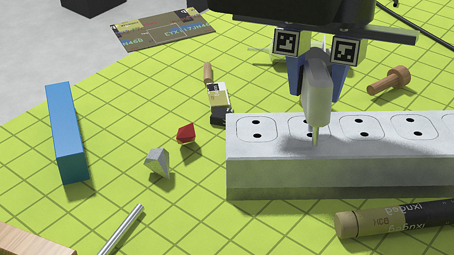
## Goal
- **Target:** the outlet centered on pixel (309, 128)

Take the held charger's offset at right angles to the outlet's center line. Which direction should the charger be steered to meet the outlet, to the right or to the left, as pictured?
It should be steered to the left.
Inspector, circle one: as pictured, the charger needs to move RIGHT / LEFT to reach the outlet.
Left
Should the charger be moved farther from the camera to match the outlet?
Yes
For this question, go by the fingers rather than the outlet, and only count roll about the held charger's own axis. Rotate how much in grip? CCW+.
-24.4°
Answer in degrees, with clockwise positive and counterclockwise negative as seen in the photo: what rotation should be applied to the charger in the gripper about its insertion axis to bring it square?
+24.4°
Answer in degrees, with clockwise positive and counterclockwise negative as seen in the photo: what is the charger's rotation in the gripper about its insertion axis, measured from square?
-24.4°
